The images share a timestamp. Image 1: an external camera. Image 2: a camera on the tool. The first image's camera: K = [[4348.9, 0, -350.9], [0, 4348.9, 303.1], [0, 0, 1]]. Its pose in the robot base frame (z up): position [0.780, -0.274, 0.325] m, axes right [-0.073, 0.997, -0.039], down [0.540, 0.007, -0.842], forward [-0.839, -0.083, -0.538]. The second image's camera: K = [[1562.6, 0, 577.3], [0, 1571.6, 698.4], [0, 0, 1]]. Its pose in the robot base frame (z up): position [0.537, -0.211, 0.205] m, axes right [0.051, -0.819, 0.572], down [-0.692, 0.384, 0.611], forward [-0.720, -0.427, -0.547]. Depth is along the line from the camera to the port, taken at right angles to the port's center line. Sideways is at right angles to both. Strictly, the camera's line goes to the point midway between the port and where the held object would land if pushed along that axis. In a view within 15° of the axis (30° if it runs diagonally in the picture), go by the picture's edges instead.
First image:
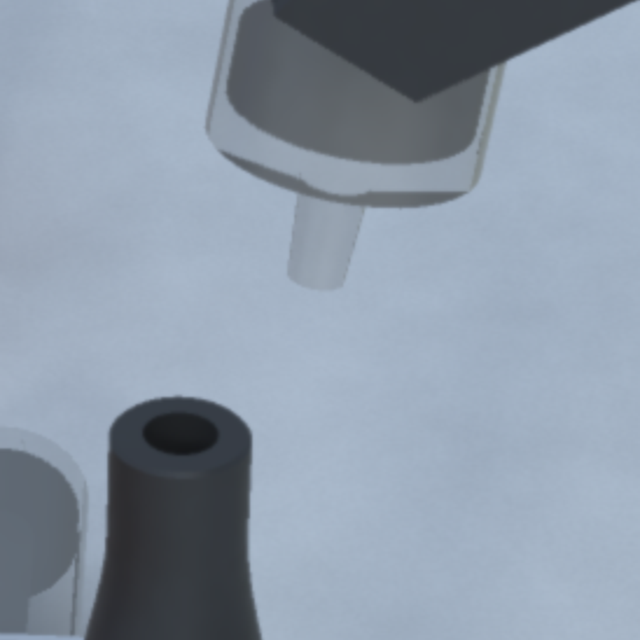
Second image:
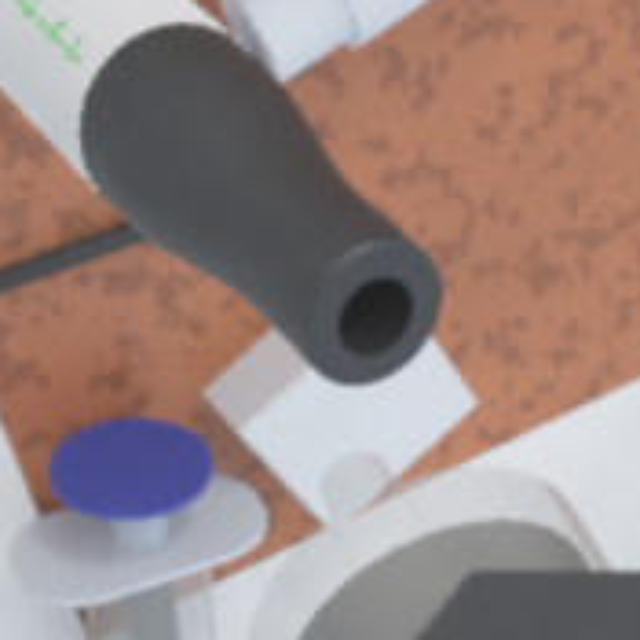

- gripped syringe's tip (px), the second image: (353, 478)
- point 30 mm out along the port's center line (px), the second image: (607, 539)
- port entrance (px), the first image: (180, 433)
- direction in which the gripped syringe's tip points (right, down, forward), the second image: [-0.44, -0.73, 0.52]

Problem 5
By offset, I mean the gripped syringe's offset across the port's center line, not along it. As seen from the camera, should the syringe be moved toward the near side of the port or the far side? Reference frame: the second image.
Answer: far

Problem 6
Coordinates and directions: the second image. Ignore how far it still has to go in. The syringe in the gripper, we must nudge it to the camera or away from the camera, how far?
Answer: Away from the camera, 5.6 mm.

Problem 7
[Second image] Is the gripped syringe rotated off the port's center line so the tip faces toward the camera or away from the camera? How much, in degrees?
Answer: toward, 1°
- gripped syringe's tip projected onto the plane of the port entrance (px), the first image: (307, 432)
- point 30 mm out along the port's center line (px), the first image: (190, 129)
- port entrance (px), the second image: (376, 317)
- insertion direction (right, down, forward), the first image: [0.04, 0.84, 0.54]
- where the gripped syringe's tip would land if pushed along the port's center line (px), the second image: (247, 363)
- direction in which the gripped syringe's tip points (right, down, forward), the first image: [-0.12, 0.89, 0.45]
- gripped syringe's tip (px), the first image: (315, 277)
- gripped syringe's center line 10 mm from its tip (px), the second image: (409, 582)

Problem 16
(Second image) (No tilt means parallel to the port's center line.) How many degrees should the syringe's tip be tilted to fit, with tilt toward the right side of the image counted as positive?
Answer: -10°
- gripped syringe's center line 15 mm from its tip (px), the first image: (349, 114)

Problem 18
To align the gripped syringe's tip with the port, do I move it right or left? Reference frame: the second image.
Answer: right
